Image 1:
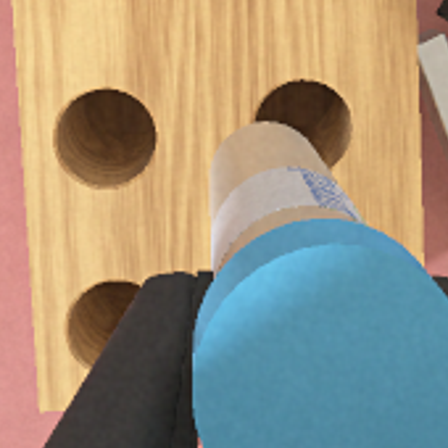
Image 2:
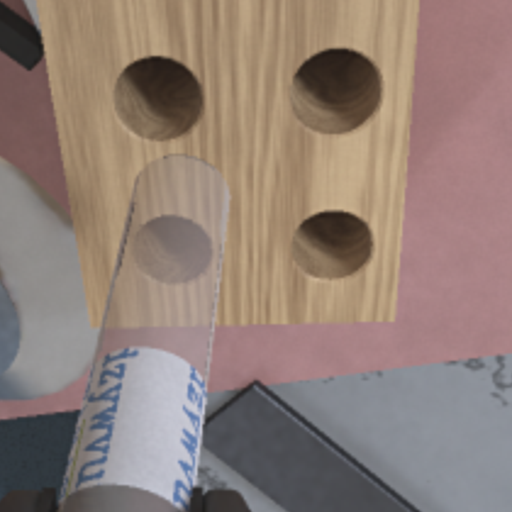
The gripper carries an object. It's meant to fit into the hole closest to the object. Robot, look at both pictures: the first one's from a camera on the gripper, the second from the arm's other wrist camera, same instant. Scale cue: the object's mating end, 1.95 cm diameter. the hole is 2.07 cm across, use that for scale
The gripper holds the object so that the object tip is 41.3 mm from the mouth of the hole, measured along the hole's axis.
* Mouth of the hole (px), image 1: (303, 128)
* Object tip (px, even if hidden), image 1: (265, 177)
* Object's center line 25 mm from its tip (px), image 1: (273, 202)
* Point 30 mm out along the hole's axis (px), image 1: (309, 165)
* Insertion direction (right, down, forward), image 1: [-0.05, -0.11, 0.99]
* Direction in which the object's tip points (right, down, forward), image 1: [-0.10, 0.00, 1.00]
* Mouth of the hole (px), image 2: (157, 101)
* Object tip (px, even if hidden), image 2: (181, 193)
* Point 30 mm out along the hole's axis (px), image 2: (145, 162)
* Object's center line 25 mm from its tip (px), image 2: (167, 273)
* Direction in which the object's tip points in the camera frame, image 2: [0.09, -0.73, 0.68]
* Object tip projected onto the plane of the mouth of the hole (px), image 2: (192, 104)
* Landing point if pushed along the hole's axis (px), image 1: (264, 124)
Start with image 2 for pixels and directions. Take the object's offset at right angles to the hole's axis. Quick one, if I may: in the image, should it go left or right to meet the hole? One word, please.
left
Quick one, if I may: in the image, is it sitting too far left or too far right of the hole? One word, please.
right
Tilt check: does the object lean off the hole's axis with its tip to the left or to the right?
Right
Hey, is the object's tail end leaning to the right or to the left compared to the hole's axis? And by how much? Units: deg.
2 degrees left
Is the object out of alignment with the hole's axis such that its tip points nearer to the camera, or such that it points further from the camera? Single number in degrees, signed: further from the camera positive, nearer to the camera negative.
-7
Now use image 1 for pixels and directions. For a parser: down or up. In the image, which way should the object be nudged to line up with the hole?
down
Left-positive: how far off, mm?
8.2 mm
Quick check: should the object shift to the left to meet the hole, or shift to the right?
It should shift to the right.
